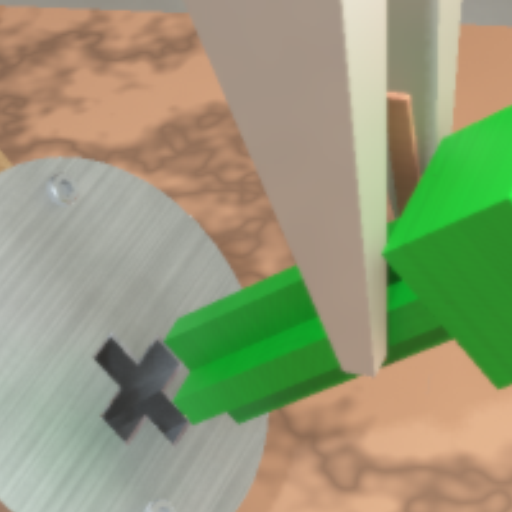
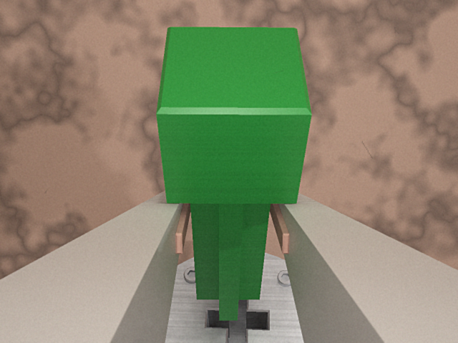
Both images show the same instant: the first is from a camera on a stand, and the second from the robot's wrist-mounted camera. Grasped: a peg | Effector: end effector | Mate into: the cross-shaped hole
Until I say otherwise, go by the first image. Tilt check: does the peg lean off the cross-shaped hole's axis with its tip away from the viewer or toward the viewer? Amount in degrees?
0.4° toward
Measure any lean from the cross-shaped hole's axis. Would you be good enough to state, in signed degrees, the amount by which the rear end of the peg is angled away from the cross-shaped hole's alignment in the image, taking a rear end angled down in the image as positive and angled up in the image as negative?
+4.4°
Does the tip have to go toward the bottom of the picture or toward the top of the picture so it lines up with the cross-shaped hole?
up
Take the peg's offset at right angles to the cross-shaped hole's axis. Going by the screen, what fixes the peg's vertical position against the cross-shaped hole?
Bring it higher
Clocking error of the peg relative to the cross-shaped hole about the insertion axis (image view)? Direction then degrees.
CCW 2.7 deg
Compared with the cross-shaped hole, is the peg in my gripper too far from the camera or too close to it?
It's too far from the camera.
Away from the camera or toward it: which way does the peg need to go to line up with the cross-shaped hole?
toward
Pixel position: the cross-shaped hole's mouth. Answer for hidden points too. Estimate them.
[143, 388]
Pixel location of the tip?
[207, 371]
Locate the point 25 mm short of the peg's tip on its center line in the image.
[291, 335]
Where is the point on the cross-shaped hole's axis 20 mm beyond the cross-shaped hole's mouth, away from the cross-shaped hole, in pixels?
[203, 354]
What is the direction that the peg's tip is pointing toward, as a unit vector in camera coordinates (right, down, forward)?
[-0.68, 0.45, 0.58]
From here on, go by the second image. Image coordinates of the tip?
[228, 291]
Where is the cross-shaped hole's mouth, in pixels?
[237, 318]
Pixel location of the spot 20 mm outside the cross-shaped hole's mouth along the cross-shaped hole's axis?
[237, 296]
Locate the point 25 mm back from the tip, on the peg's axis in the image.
[228, 254]
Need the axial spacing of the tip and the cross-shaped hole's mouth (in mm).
13.4
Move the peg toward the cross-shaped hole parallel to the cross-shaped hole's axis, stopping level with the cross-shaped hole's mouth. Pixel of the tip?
[228, 306]
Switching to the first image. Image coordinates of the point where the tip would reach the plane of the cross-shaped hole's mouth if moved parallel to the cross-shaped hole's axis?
[167, 394]
